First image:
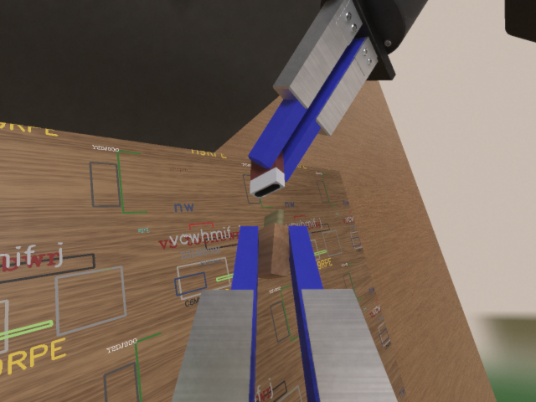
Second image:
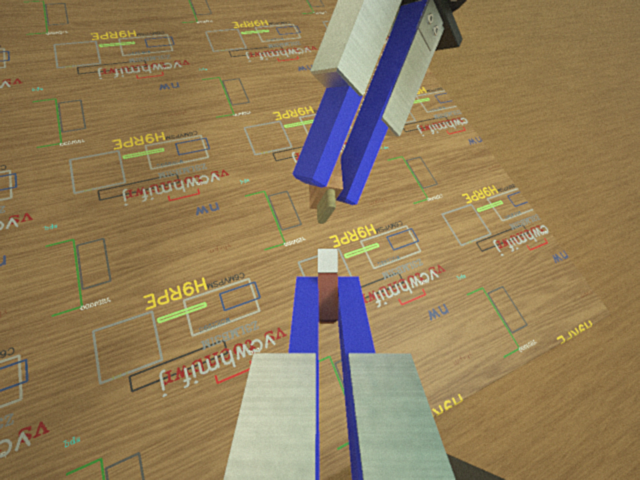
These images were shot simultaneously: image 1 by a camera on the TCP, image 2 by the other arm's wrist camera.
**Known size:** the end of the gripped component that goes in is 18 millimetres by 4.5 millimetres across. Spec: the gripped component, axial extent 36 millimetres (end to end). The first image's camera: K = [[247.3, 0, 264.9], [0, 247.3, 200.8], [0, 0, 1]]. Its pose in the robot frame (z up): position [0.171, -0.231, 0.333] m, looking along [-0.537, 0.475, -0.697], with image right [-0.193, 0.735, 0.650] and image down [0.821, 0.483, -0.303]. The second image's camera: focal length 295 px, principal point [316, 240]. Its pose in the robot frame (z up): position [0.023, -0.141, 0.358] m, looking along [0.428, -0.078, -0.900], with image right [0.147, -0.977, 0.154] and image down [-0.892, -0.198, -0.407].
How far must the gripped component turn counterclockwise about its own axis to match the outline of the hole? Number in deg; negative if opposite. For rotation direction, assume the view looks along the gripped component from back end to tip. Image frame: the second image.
-19
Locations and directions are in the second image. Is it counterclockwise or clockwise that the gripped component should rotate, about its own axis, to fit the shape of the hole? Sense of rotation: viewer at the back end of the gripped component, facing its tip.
clockwise
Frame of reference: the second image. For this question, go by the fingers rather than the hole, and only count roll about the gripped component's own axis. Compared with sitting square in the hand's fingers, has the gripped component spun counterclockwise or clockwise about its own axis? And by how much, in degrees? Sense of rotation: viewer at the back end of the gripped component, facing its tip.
clockwise, 30°
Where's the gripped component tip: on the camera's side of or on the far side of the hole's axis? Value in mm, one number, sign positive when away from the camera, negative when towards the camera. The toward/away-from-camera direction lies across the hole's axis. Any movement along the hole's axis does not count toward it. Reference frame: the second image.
-5.0
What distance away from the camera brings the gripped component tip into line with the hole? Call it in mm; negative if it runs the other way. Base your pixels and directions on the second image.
5.0
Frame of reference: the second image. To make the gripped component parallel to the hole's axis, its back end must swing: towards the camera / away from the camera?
towards
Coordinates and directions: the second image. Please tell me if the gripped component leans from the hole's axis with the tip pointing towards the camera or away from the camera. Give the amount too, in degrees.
towards, 9°
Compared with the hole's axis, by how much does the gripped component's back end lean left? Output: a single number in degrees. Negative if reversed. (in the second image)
2
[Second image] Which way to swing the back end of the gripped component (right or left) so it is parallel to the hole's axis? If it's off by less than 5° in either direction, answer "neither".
neither
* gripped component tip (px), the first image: [274, 213]
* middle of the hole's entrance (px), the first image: [267, 190]
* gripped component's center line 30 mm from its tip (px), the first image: [269, 265]
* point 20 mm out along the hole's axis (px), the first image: [267, 218]
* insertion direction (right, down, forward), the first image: [-0.01, -0.85, 0.53]
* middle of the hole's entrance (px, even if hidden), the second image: [326, 255]
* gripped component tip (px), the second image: [326, 215]
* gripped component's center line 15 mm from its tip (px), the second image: [325, 190]
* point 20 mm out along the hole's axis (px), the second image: [326, 217]
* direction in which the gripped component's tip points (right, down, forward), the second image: [0.03, 0.89, -0.45]
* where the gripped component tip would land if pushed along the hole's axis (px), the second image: [326, 252]
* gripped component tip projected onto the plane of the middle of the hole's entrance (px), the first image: [273, 187]
